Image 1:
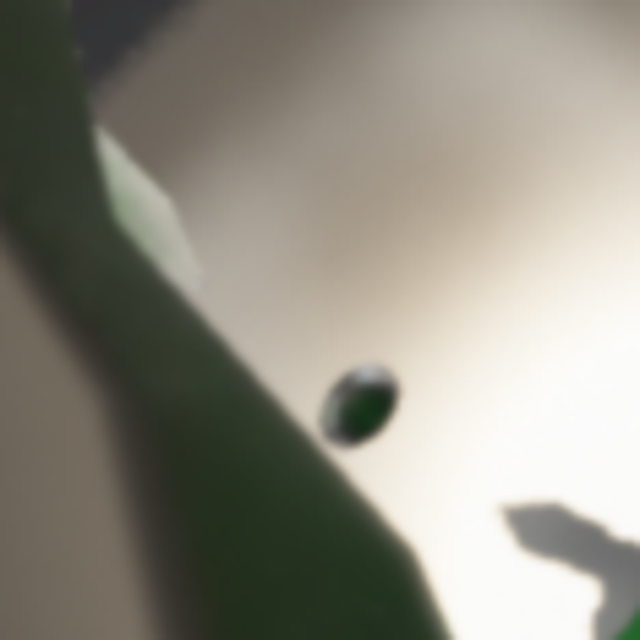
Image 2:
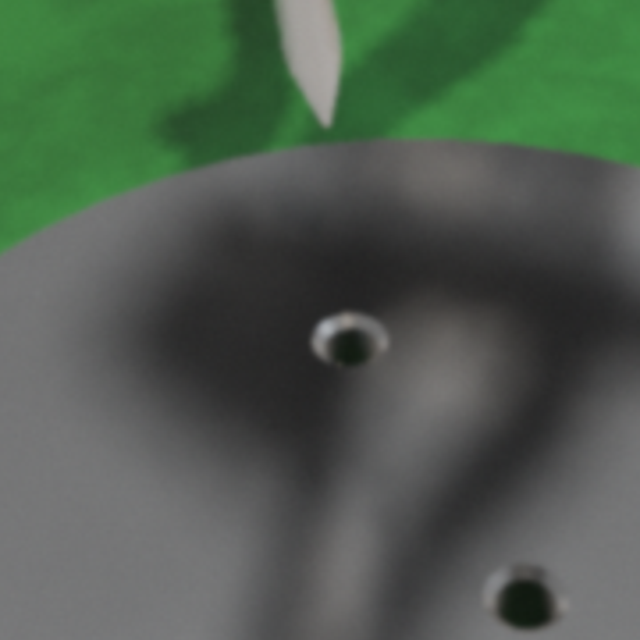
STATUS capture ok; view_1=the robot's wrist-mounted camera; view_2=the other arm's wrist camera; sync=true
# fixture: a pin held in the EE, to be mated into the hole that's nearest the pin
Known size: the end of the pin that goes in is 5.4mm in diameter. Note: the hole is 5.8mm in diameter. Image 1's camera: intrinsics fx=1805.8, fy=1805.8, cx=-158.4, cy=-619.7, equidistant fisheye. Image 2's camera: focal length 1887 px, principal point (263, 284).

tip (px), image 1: (199, 286)
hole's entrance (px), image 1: (359, 406)
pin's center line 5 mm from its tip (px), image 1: (161, 249)
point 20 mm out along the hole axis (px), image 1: (211, 303)
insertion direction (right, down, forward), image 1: [0.69, 0.68, 0.24]
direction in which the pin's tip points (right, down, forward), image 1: [0.61, 0.76, 0.24]
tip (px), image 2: (326, 123)
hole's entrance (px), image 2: (350, 340)
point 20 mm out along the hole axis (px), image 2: (343, 193)
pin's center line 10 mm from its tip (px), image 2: (310, 39)
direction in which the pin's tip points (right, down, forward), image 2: [0.17, 0.73, 0.67]
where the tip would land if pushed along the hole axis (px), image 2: (336, 314)
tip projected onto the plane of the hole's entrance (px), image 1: (394, 422)

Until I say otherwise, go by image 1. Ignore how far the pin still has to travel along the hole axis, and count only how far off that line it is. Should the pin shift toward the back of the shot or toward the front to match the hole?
Toward the back

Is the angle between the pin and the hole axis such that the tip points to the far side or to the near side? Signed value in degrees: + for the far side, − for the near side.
+1.5

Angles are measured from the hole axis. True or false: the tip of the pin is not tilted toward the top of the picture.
True

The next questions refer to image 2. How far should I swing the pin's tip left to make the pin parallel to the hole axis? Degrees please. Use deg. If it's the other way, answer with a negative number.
+6.2
